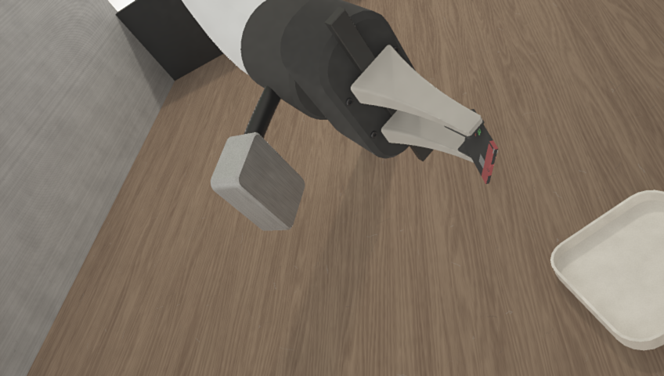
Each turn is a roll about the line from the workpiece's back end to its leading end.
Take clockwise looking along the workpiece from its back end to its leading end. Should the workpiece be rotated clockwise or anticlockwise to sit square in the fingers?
clockwise

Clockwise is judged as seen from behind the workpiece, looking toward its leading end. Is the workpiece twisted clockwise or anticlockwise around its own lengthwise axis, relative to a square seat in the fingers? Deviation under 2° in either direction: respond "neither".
anticlockwise

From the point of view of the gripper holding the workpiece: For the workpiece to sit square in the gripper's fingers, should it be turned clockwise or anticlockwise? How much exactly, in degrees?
clockwise, 28°
